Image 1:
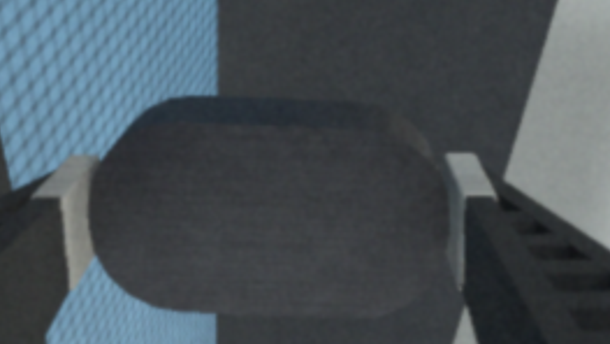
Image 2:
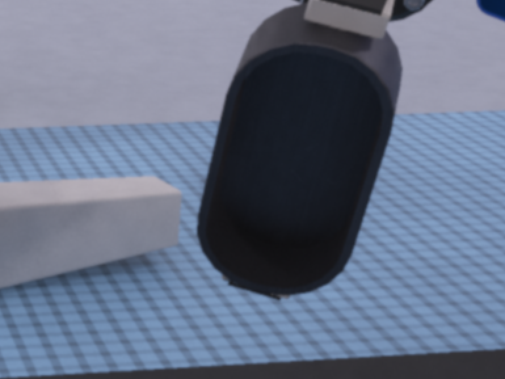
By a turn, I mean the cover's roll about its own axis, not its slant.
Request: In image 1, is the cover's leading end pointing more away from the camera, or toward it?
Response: Away
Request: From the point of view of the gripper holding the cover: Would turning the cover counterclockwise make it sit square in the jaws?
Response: Yes
